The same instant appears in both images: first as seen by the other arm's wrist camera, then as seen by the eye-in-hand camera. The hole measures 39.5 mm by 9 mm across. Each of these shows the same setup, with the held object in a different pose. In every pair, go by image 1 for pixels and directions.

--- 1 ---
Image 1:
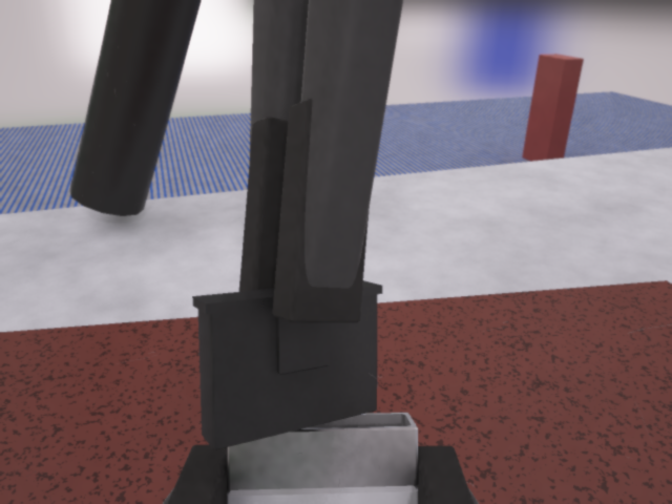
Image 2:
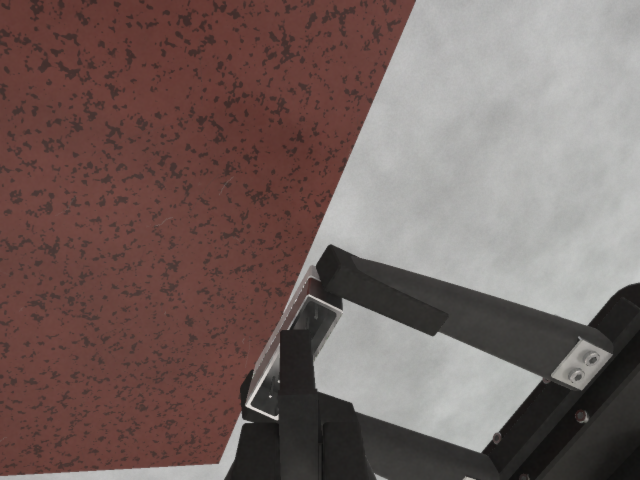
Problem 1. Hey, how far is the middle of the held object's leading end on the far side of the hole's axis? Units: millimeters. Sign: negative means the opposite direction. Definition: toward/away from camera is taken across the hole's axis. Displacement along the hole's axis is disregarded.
-4.6

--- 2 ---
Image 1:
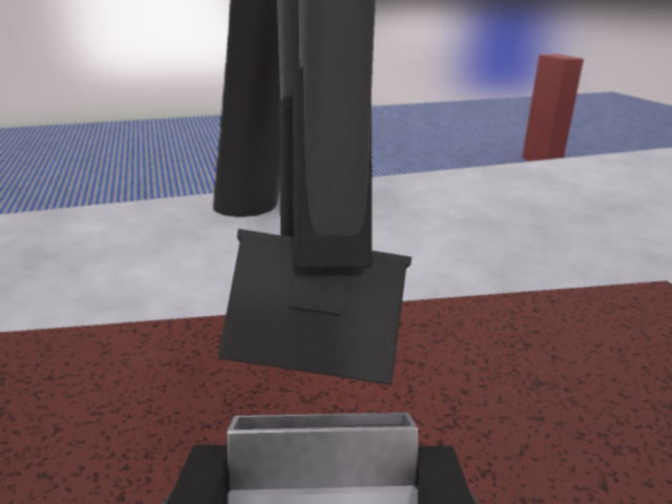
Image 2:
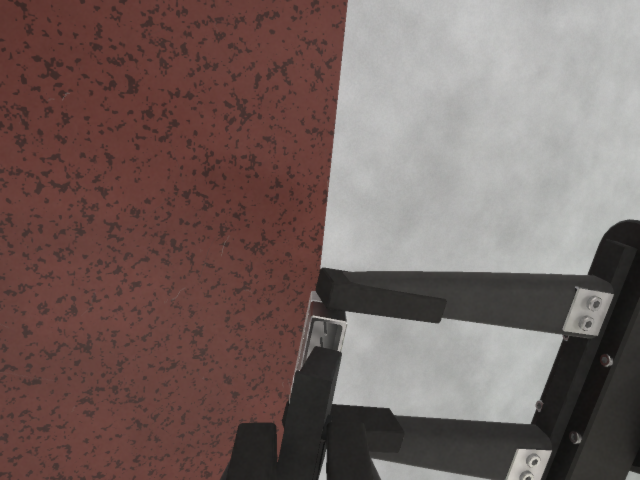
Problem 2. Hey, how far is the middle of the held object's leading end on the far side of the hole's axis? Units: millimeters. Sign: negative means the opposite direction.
-0.5

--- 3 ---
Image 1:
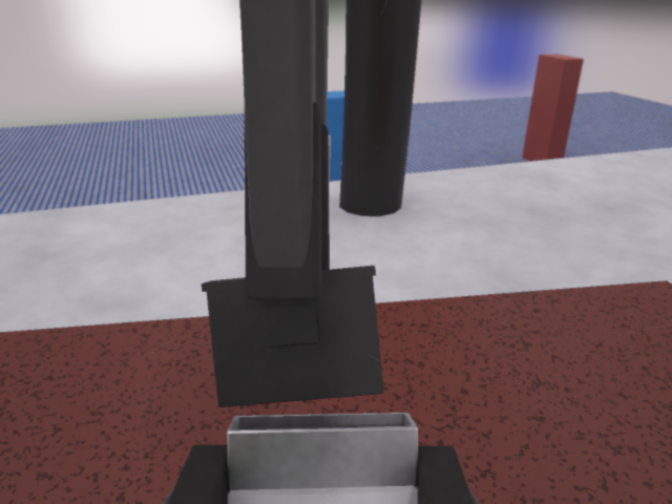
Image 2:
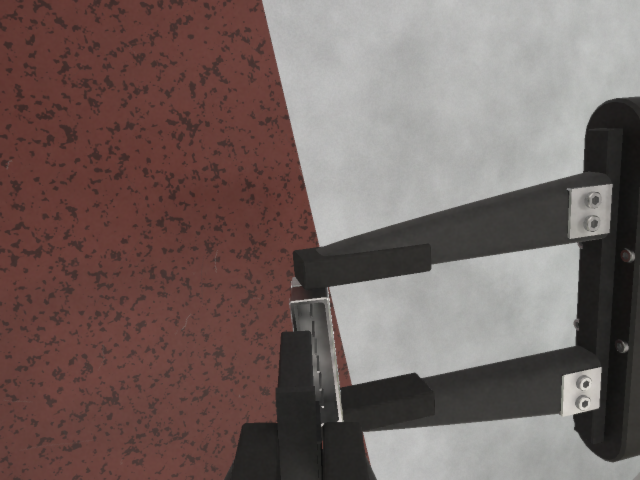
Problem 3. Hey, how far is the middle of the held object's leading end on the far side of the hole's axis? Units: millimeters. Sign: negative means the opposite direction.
6.1

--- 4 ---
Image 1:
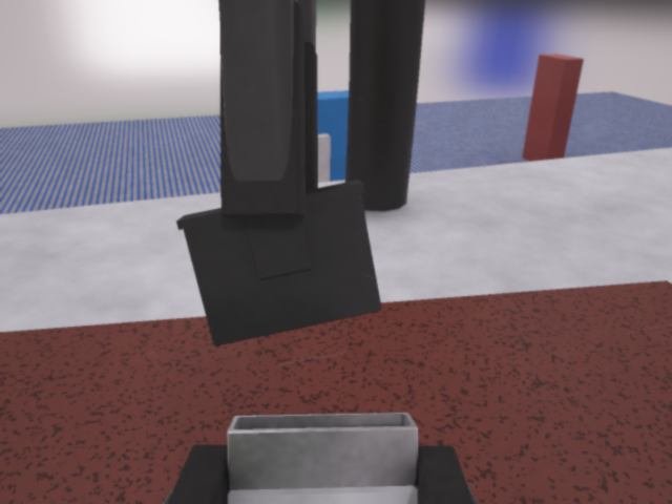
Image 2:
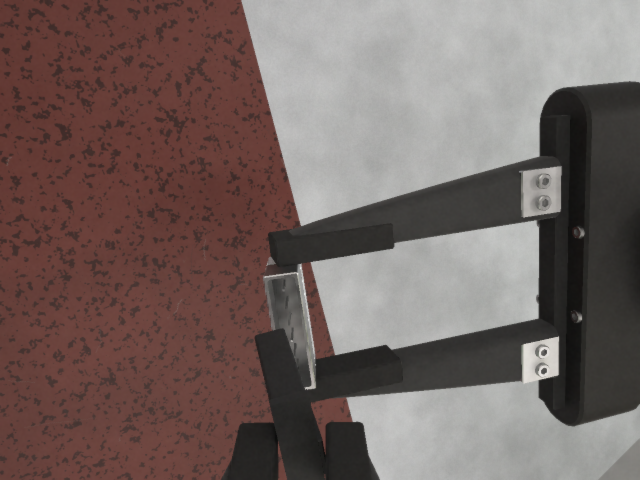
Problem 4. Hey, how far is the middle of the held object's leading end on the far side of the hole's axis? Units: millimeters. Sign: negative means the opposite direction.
2.7

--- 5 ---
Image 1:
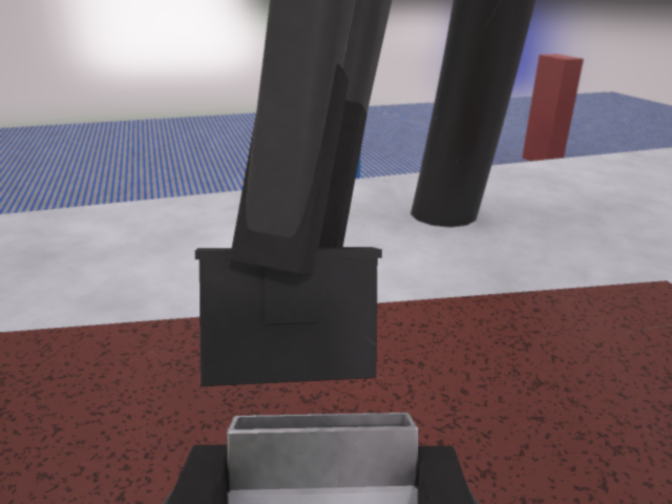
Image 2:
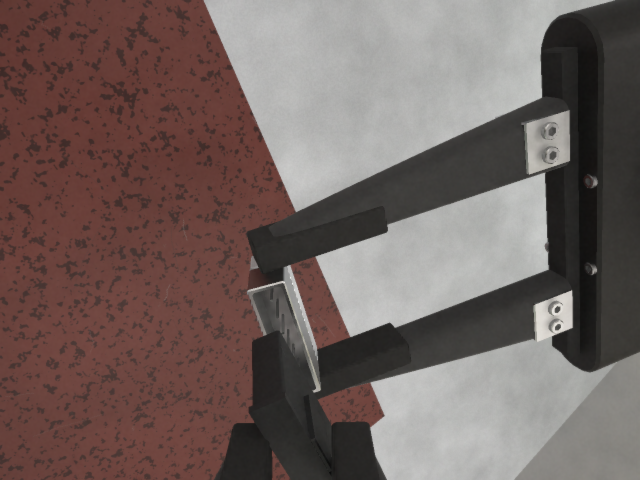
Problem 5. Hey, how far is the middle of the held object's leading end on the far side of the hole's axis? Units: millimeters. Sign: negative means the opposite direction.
0.0

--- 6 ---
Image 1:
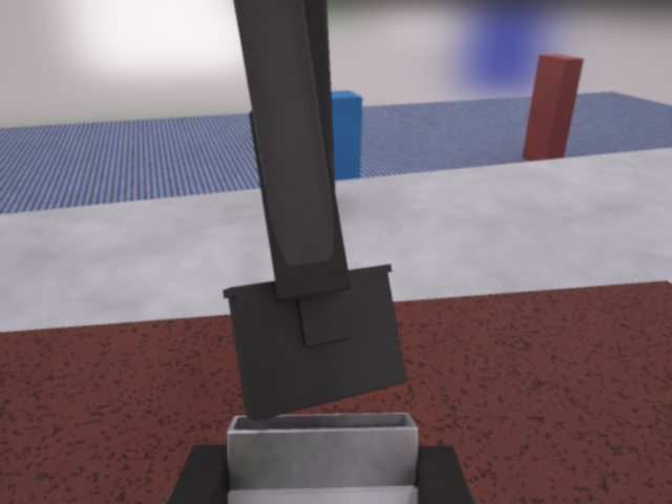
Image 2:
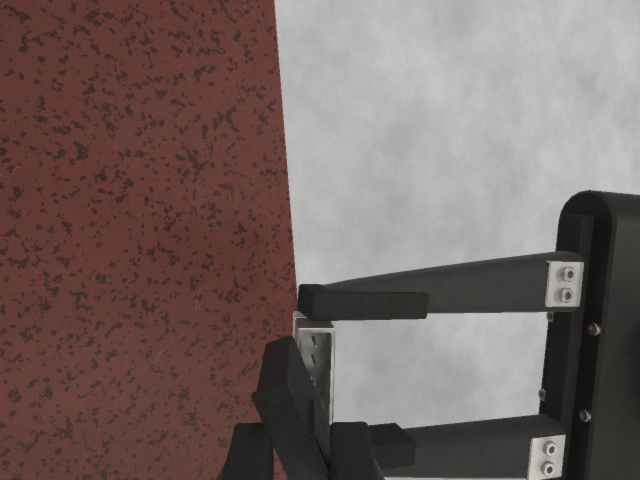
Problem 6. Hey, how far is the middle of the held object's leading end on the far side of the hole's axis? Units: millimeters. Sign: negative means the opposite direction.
4.2
